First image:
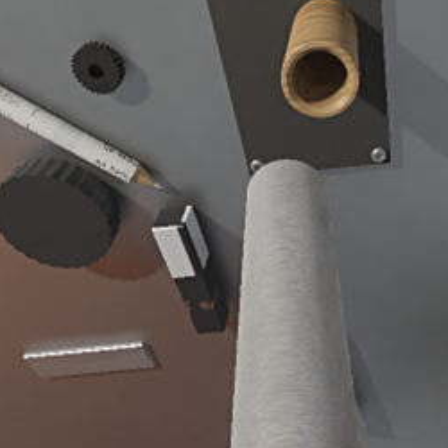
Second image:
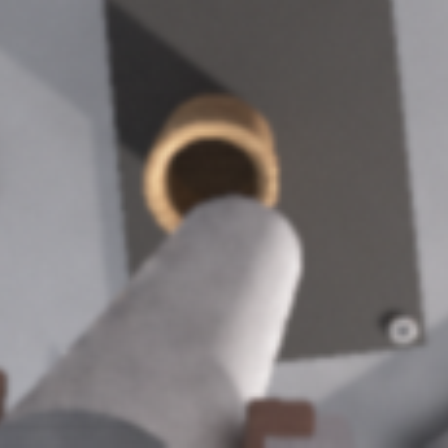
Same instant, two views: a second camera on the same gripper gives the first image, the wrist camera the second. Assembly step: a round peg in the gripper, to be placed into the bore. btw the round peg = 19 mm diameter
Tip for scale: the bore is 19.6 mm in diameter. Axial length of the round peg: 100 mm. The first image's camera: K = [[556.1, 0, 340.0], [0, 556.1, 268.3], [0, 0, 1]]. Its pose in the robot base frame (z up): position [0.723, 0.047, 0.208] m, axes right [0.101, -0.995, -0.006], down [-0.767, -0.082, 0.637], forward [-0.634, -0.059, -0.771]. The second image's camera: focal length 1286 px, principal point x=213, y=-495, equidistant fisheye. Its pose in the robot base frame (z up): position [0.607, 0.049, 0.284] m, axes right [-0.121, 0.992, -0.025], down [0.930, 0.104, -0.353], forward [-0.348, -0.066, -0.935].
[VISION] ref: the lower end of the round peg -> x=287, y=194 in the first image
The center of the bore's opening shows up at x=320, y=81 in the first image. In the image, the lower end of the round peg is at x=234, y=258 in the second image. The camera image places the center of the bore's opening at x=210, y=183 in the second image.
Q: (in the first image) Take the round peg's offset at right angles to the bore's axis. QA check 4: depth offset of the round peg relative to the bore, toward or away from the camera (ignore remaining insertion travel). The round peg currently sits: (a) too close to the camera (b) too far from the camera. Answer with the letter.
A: b

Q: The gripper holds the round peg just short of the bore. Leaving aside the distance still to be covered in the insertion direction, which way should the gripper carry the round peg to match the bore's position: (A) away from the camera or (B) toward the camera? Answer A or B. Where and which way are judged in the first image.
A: B
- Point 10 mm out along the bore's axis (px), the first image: x=319, y=93
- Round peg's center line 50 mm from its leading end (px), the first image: x=293, y=352
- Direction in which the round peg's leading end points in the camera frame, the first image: [-0.09, -0.64, 0.76]
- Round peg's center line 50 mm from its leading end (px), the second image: x=184, y=348
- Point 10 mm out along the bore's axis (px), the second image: x=208, y=191
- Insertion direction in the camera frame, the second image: [0.03, 0.35, 0.94]
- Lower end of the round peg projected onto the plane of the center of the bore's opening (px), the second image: x=238, y=181
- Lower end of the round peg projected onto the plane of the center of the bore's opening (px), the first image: x=304, y=82
